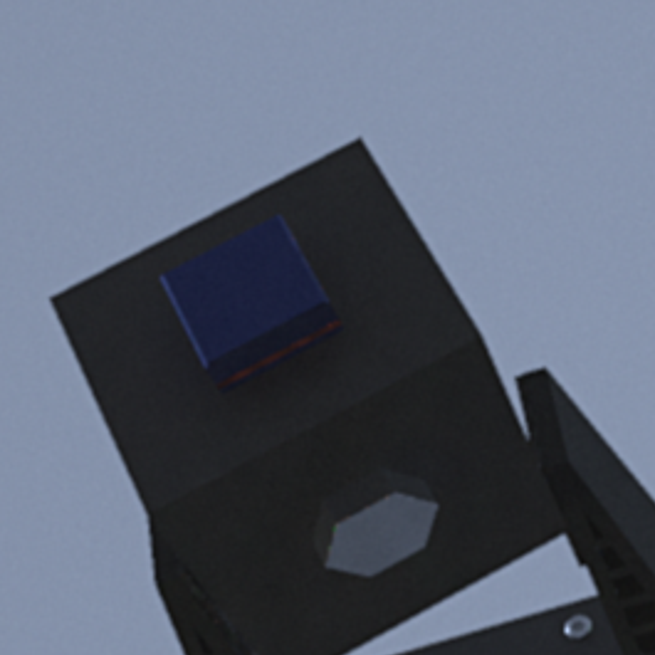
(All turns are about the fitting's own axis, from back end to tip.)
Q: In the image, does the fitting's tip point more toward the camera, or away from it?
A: toward
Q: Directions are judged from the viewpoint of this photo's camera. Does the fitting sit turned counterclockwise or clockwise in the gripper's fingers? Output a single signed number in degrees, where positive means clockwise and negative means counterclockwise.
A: -14.8
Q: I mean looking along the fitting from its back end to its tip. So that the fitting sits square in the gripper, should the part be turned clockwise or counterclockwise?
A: counterclockwise
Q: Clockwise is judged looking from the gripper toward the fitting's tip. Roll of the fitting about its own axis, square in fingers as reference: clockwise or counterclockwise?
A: clockwise
